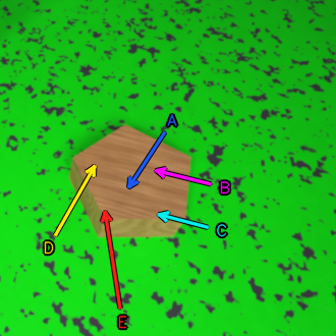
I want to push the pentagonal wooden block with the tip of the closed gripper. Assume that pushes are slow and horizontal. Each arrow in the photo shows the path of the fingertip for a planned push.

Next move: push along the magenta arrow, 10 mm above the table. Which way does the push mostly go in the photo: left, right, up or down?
left

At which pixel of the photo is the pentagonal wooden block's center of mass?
(131, 183)

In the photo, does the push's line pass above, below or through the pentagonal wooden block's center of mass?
Above it

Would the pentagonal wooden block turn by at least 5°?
Yes.
